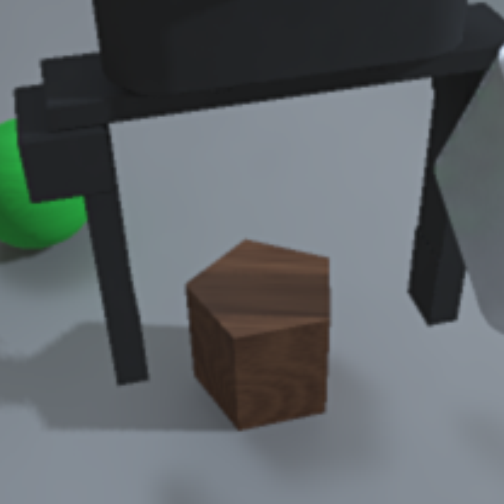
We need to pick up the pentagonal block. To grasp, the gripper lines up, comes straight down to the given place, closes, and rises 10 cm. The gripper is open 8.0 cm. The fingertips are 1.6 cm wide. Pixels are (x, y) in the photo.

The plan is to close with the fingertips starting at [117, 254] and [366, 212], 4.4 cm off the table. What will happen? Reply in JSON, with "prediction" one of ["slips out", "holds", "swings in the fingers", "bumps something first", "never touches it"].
{"prediction": "never touches it"}
